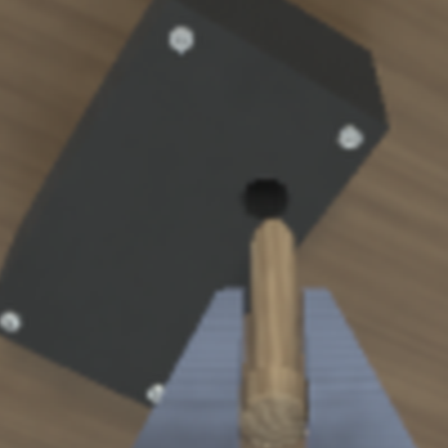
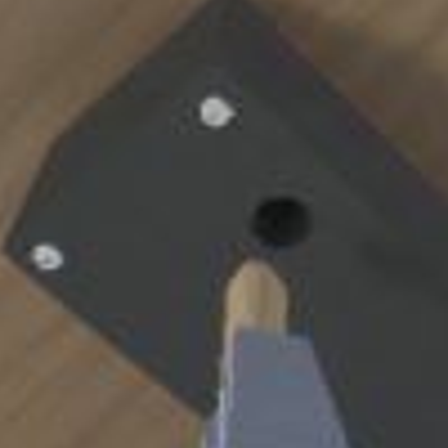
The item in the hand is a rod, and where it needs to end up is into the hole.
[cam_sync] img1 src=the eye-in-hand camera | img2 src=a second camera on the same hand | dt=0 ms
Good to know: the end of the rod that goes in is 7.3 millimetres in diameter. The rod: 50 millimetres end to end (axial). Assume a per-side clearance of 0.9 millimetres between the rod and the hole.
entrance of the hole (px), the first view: [265, 200]
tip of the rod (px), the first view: [273, 229]
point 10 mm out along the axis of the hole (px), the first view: [264, 226]
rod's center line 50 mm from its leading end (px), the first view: [273, 421]
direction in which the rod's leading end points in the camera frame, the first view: [-0.02, -0.55, 0.83]
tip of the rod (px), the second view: [256, 275]
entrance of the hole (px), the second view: [282, 224]
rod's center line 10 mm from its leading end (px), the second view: [255, 318]
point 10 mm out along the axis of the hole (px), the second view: [283, 259]
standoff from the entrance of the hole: 18.0 mm
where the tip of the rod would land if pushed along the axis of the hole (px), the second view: [258, 210]
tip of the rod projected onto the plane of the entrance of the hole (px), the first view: [273, 181]
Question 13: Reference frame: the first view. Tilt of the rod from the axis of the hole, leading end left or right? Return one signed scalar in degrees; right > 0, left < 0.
0
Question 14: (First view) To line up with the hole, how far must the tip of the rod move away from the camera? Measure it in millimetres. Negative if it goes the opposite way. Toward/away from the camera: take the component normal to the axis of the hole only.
4.1
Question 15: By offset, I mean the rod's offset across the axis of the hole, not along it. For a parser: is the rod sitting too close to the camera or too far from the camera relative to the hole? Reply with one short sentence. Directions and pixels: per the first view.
It is too close to the camera.
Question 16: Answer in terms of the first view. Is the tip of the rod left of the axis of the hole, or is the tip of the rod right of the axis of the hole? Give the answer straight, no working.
right
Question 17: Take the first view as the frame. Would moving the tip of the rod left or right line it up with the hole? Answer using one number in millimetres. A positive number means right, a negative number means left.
-1.5
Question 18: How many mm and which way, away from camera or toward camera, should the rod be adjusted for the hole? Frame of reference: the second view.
2.4 mm away from the camera.
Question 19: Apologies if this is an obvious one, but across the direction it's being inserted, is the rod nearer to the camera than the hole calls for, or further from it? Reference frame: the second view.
nearer
